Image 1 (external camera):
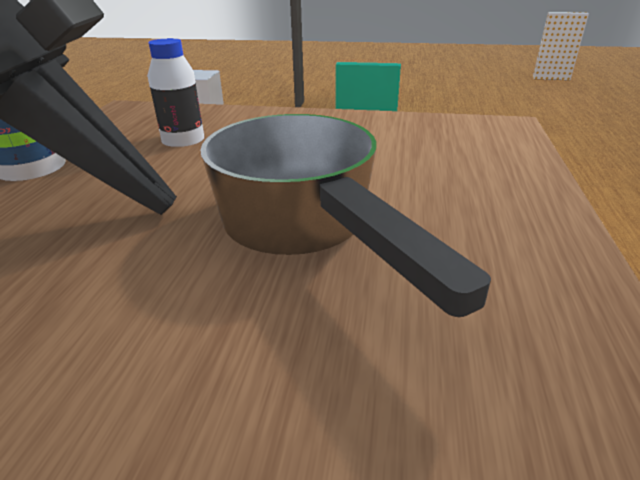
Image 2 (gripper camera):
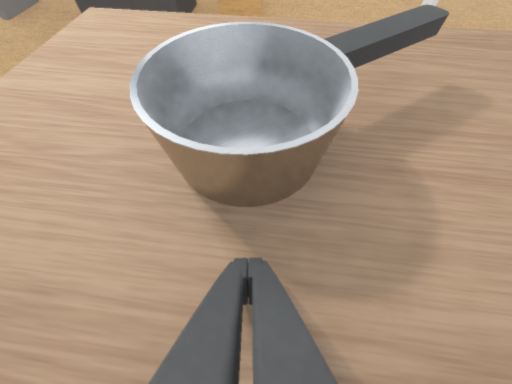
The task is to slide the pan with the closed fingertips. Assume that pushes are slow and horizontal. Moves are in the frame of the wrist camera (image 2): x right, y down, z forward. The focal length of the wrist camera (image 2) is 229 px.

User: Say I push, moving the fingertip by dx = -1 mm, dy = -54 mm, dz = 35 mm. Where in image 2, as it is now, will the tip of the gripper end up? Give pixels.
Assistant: (249, 171)

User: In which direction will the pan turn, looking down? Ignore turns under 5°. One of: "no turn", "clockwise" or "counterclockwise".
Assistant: no turn
